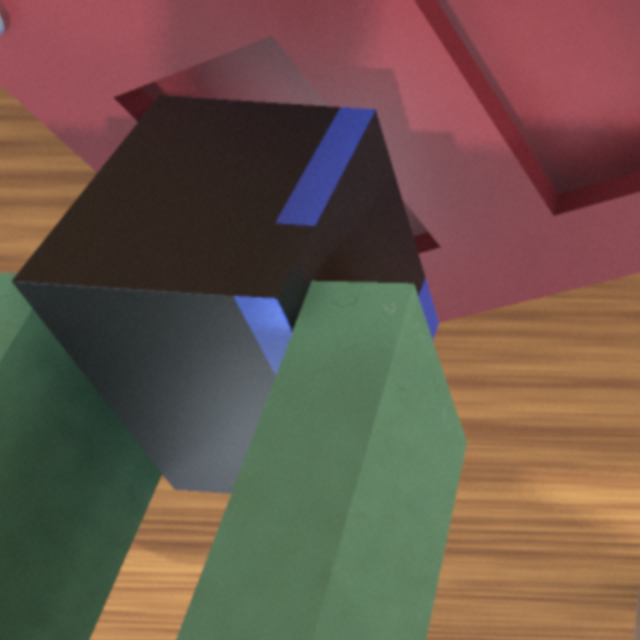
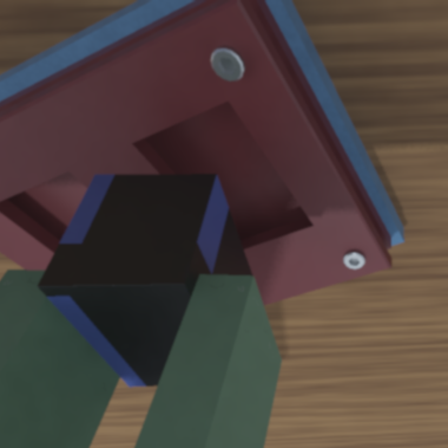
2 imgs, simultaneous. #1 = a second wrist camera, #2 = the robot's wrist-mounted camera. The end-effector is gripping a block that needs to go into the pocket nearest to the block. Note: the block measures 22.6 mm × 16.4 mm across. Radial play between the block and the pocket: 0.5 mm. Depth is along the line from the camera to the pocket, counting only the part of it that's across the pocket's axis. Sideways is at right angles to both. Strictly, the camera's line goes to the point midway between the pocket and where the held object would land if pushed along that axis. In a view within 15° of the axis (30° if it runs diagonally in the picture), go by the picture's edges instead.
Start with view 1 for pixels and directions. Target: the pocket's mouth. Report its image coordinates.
(289,177)

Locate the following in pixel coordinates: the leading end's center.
(315,221)

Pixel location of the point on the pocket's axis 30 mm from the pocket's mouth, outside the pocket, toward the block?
(156,437)

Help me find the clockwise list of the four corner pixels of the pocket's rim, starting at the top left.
(113,97), (271,35), (441,247), (302,286)

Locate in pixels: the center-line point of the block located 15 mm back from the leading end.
(248,350)

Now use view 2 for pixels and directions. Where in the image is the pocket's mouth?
(230,188)

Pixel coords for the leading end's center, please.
(186,236)

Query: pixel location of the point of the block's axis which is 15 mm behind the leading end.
(163,310)

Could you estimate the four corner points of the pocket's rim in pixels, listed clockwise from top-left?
(131,143), (228,100), (313,225), (232,253)

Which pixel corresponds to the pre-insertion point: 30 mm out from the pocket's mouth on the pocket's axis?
(186,331)

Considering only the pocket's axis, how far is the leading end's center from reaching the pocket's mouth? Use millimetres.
9 mm

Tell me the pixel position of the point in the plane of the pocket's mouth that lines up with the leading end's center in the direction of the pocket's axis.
(198,201)

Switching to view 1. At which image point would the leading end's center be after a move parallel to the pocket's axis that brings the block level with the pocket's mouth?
(345,157)

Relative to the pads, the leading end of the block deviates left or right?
right

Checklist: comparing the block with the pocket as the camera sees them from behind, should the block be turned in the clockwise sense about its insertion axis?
No

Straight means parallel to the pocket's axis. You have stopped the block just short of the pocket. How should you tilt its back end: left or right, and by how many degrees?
Right, 2°

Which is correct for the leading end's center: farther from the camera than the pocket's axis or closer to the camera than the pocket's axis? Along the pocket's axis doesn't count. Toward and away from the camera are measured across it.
closer

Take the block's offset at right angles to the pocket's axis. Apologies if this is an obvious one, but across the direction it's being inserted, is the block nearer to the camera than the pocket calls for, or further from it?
nearer

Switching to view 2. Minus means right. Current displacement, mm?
4 mm

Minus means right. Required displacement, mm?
-4 mm
